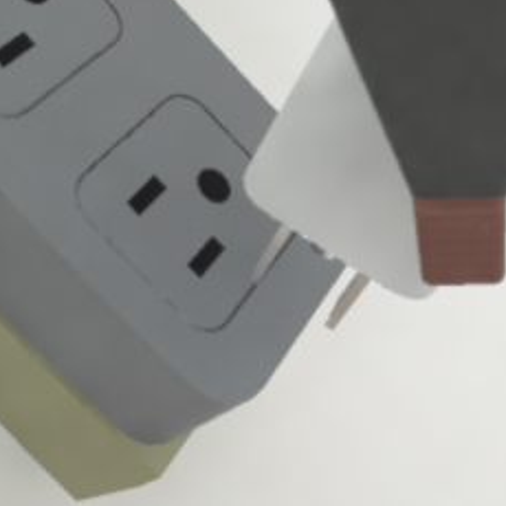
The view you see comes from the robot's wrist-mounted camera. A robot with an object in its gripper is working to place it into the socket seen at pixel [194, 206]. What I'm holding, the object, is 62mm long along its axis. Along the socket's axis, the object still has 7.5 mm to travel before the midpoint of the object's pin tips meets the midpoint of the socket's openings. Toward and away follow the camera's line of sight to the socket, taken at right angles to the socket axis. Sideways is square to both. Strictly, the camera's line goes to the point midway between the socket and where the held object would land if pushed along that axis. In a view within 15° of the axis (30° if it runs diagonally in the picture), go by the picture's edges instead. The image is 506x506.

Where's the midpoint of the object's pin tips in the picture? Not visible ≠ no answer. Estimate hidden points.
[309, 271]
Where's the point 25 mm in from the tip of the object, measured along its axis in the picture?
[384, 161]
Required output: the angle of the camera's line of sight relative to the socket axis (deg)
40°
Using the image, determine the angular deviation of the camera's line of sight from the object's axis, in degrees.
45°
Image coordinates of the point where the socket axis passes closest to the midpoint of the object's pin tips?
[219, 185]
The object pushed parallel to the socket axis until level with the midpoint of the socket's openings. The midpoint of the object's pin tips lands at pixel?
[282, 289]
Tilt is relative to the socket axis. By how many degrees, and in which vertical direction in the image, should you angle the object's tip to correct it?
16° up
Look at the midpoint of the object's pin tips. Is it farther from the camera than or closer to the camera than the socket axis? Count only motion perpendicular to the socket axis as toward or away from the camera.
farther
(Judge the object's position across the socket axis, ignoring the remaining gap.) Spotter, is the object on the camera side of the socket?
No
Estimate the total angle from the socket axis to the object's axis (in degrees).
16°
